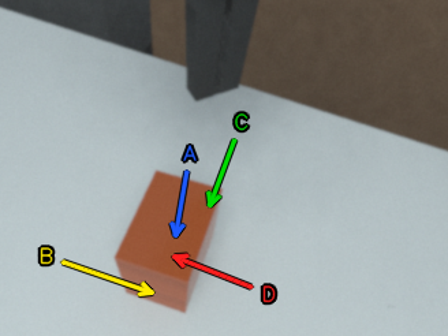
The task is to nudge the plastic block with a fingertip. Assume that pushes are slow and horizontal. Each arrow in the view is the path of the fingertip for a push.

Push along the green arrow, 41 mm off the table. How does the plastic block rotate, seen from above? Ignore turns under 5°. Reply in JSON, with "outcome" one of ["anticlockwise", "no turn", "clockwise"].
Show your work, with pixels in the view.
The push goes from (234, 140) to (210, 204).
In the view, it goes mostly down.
The center of mass is at (171, 244). Projected to the push's height, it's at (171, 231).
The push's line passes right of the center of mass.
Pushing down, right of the center of mass, turns it clockwise.
Answer: {"outcome": "clockwise"}
